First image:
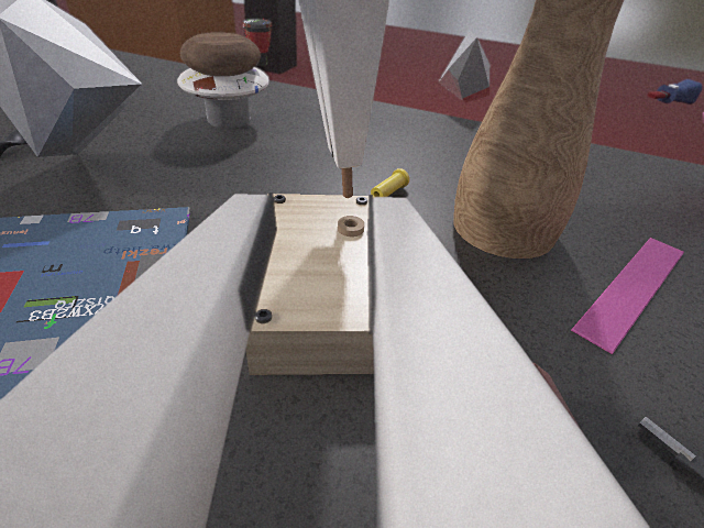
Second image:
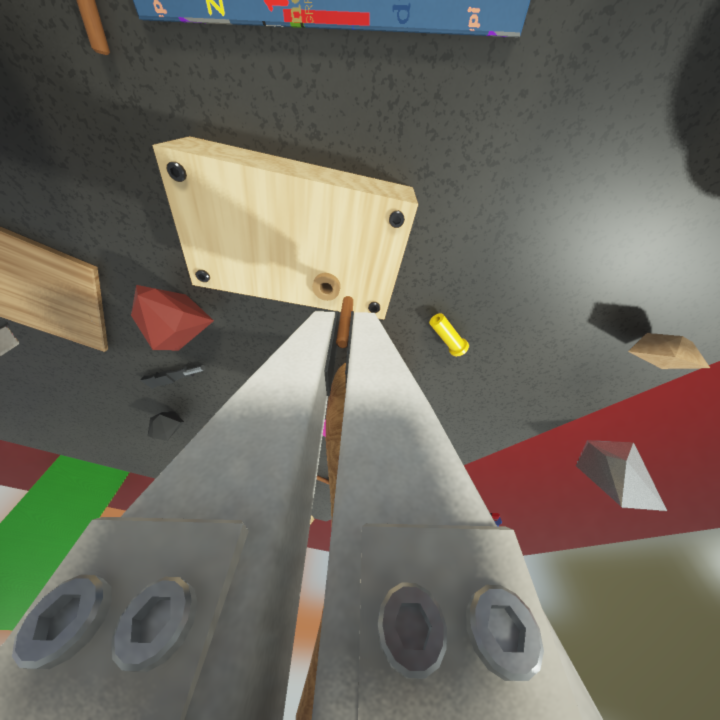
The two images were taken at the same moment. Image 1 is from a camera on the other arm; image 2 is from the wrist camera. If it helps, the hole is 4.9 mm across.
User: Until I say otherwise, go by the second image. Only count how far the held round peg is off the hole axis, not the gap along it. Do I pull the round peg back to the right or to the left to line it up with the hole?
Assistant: left
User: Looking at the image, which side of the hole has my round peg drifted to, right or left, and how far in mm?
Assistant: Right, 9.1 mm
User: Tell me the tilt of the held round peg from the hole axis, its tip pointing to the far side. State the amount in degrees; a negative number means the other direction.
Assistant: 5
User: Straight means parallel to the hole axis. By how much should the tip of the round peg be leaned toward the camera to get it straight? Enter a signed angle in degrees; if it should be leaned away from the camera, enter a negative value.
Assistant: 5°
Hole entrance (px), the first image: x=351, y=223
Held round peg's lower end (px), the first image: x=348, y=196
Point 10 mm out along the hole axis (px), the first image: x=352, y=201
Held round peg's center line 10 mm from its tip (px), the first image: x=347, y=173
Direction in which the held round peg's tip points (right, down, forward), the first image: [0.03, 0.78, 0.62]
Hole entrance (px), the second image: x=325, y=289
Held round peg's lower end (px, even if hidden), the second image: x=348, y=299
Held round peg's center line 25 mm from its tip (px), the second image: x=343, y=339
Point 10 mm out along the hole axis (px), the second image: x=321, y=303
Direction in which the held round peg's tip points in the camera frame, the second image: [0.02, -0.63, 0.78]
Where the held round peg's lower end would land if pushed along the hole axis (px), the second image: x=349, y=290
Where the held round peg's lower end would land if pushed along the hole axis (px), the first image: x=347, y=210
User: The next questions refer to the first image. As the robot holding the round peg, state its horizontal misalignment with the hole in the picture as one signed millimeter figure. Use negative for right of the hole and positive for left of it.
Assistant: +1.9 mm
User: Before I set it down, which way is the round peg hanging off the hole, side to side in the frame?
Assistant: Left
